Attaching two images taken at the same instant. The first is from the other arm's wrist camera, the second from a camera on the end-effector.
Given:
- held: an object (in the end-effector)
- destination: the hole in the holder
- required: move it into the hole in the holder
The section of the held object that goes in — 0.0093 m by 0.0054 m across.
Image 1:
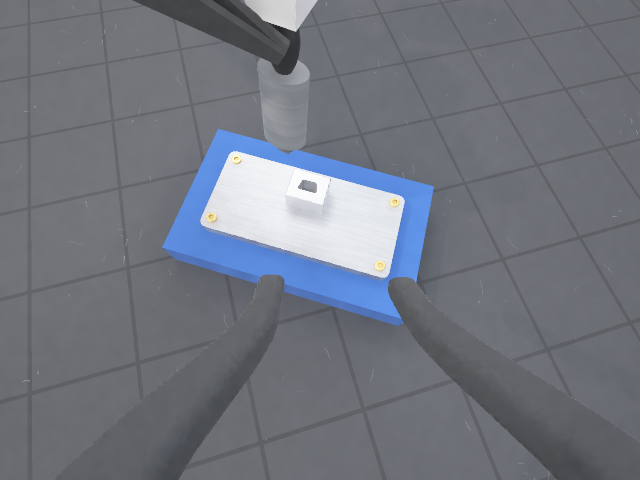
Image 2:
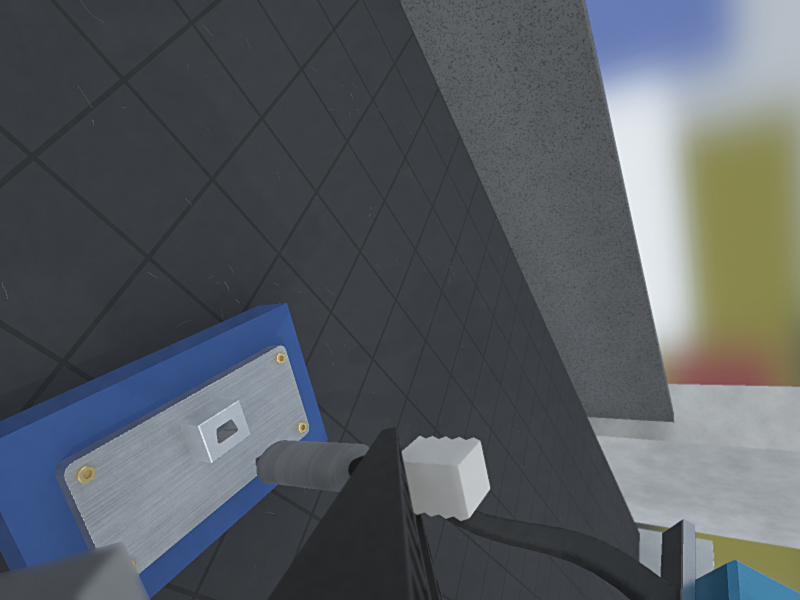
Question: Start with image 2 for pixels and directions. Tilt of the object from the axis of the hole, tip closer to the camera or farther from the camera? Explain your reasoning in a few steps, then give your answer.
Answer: If it were straight, the object would be seen about 42° from end-on
It's seen about 40° from end-on
Its tail end leans 42 - 40 = 2° closer to the camera, so its tip points farther from the camera
=> farther
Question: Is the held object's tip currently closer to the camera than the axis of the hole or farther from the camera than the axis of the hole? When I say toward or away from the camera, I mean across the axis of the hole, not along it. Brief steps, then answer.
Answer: Image 2: tip at (259, 459), hole at (226, 430)
Image 1: tip at (285, 150), hole at (308, 186)
Let g be the gap along the axis, d the offset away from image 2's camera, and s the offset downward in image 2
s ≈ 8.3 mm
In image 2 it looks 12.6 mm out along the axis: 0.62 g + 0.79 d - 0.03 s = 12.6
In image 1 it looks 14.6 mm out along the axis: 0.48 g - 0.69 d - 0.54 s = 14.6
Solving: g = 29.7 mm, d = -7.0 mm
=> closer
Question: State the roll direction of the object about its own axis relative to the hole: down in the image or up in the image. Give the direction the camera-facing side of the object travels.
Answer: up
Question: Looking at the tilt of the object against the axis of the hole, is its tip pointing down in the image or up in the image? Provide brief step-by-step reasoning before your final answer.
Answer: Tip at (259, 459)
50 mm back along its center line: (376, 469)
If it were straight, that would be at (378, 478)
The difference has a component of 8.9 px up in the image
At about 3.73 px/mm, that's 8.9 / 3.73 = 2.4 mm
Its tail end leans asin(2.4 / 50) = 3° that way, so its tip points down in the image
=> down
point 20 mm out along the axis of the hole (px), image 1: (309, 164)
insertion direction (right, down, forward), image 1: [-0.03, 0.36, 0.93]
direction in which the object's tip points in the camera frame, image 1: [-0.05, 0.41, 0.91]
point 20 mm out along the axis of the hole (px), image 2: (261, 434)
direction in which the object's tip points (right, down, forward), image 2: [-0.82, 0.13, 0.55]
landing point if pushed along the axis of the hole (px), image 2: (205, 451)
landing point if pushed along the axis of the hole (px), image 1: (287, 184)
